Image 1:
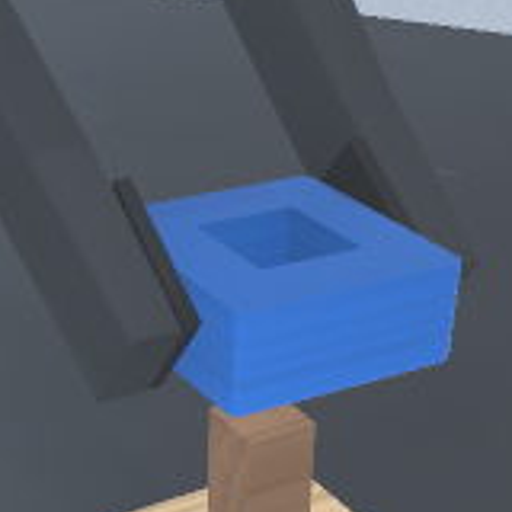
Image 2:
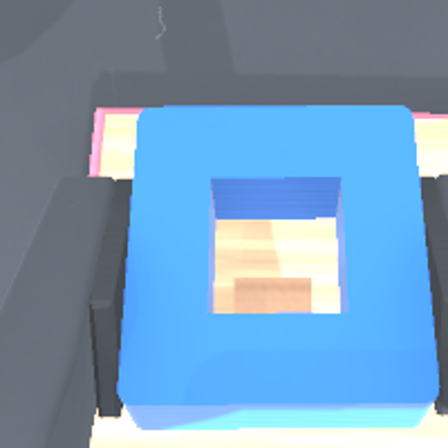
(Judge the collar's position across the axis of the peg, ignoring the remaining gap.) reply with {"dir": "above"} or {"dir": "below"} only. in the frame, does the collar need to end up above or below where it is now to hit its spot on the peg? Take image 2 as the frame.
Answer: {"dir": "below"}
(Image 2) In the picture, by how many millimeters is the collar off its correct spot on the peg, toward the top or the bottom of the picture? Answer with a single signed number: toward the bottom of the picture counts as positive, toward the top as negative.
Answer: -0.9 mm
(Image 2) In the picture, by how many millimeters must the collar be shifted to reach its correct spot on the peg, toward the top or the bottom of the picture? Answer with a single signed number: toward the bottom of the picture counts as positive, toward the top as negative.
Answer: +0.9 mm
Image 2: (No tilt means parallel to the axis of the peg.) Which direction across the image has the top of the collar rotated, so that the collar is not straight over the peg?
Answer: Left
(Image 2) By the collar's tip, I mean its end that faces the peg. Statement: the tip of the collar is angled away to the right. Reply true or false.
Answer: true
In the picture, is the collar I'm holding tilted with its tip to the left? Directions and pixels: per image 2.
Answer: No
